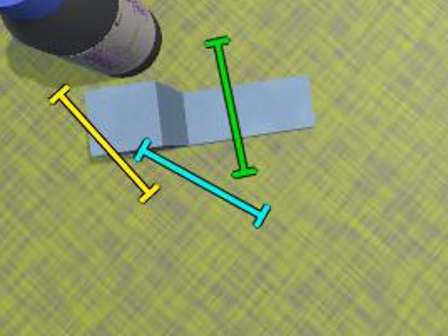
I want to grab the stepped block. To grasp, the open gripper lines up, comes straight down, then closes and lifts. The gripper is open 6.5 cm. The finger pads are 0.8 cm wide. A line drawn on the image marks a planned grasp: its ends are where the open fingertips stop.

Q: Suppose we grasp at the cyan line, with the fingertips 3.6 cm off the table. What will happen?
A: A finger hits the stepped block on the way in.
